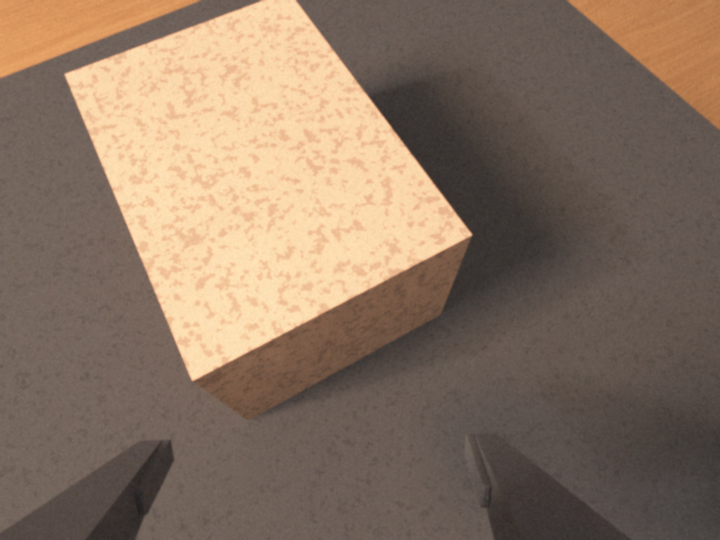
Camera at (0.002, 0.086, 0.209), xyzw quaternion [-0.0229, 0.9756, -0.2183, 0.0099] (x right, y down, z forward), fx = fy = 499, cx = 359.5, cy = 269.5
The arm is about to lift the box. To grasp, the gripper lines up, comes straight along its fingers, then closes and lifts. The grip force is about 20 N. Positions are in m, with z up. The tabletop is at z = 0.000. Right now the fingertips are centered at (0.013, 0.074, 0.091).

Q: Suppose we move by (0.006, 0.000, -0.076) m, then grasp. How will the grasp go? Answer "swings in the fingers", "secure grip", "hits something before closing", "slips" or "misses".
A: misses

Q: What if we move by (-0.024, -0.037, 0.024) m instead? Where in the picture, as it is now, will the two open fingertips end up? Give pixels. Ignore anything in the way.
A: (284, 258) and (595, 252)

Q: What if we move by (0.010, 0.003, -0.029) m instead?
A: (170, 470) and (408, 465)

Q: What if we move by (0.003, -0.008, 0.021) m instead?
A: (127, 394) and (467, 388)
